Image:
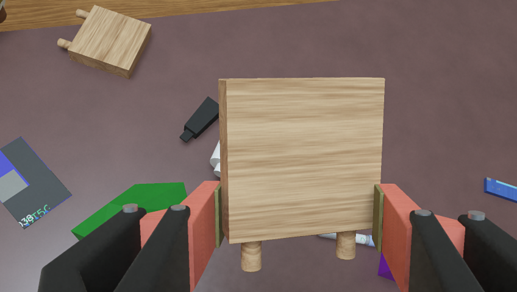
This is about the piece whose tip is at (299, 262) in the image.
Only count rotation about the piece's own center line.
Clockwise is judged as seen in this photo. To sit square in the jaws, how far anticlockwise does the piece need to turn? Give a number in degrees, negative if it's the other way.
-20
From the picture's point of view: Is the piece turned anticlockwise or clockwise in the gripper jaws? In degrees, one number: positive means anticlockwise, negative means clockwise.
20
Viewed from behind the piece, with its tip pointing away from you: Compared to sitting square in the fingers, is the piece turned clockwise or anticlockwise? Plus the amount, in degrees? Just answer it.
Anticlockwise, 20°
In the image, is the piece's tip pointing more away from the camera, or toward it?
Away
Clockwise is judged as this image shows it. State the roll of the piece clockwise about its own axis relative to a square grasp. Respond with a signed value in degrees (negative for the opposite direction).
-20
